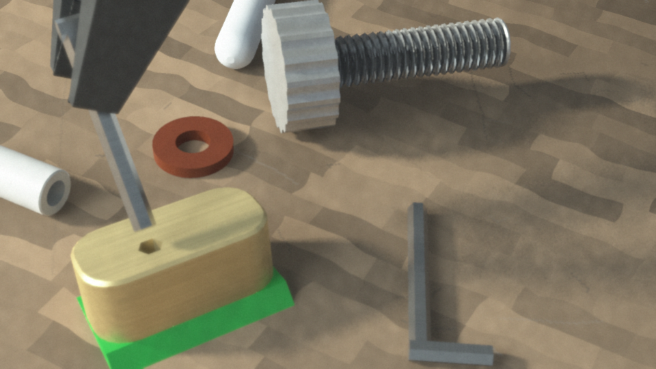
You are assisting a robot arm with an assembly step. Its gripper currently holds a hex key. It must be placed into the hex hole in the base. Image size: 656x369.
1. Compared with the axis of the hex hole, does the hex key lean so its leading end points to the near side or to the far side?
Near side

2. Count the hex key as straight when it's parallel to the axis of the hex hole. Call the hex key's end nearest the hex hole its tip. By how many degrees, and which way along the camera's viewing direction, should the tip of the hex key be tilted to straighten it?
32.9° away from the camera

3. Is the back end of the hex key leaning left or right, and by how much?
Left, 8.8°

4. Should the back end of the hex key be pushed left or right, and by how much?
Right, 8.8°

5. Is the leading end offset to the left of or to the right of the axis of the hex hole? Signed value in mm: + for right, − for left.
0

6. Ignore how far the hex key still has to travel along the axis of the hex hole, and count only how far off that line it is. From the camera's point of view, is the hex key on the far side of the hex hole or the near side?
The near side

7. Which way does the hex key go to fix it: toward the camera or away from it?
Away from the camera, 1 mm.
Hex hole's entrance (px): (150, 246)
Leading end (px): (145, 228)
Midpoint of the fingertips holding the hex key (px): (82, 92)
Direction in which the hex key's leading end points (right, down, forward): [0.34, 0.94, 0.07]
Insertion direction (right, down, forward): [0.05, 0.82, 0.57]
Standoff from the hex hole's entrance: 6 mm
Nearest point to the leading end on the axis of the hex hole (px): (146, 226)
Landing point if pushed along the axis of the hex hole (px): (149, 248)
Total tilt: 33.9 deg
